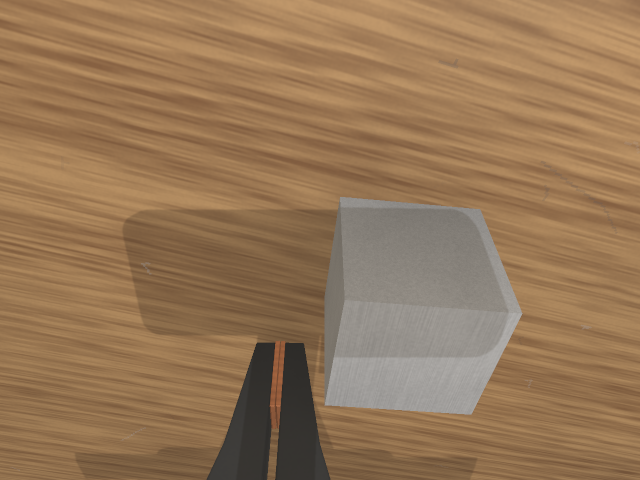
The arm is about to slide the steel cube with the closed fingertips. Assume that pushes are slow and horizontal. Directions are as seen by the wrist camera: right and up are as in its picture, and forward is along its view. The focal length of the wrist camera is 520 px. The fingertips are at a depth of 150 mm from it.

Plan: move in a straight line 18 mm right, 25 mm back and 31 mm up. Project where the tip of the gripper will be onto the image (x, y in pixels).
[347, 246]

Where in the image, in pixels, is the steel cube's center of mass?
[404, 304]

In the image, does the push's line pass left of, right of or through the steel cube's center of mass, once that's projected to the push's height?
Left of it

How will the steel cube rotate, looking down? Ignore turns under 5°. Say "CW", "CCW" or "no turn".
CW

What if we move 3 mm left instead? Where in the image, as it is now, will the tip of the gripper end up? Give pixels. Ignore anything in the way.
[271, 352]

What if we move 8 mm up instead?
[281, 324]
